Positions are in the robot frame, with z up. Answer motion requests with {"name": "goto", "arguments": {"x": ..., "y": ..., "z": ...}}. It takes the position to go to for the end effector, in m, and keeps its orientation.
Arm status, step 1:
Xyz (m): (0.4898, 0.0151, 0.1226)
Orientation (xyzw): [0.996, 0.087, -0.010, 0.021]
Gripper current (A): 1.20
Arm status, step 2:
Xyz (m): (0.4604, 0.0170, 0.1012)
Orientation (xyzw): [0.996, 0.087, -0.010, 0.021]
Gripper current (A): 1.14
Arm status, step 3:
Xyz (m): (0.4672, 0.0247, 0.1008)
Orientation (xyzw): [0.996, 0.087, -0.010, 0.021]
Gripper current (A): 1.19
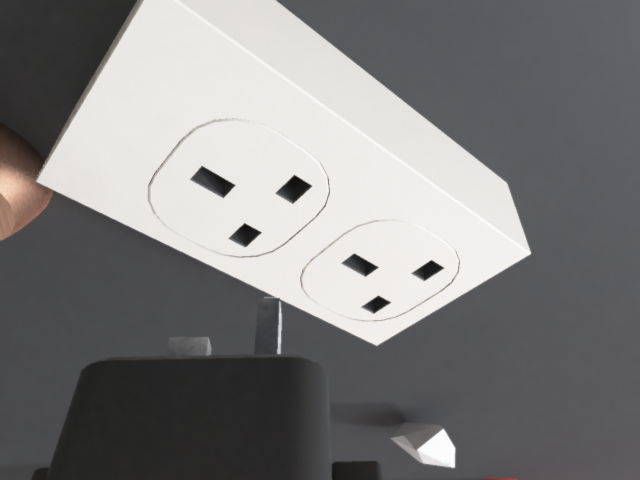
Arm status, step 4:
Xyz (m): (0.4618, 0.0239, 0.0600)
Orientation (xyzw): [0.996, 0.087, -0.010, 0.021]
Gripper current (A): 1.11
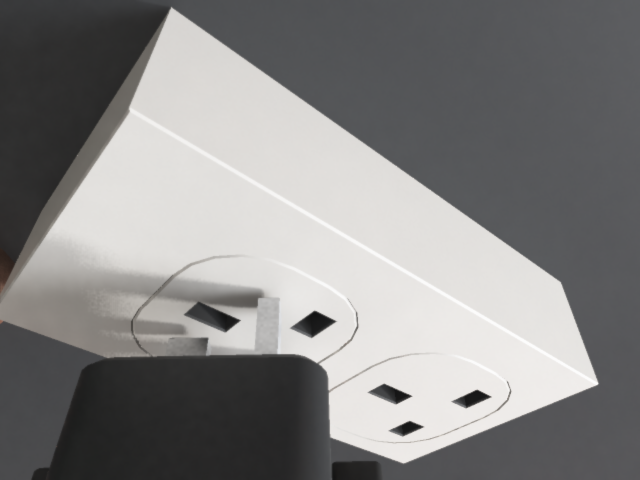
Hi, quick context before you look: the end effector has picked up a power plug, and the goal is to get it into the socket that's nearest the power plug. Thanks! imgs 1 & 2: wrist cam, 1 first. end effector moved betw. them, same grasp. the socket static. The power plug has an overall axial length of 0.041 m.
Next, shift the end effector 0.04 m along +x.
{"name": "goto", "arguments": {"x": 0.5018, "y": 0.0239, "z": 0.0600}}
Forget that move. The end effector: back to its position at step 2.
{"name": "goto", "arguments": {"x": 0.4604, "y": 0.0170, "z": 0.1012}}
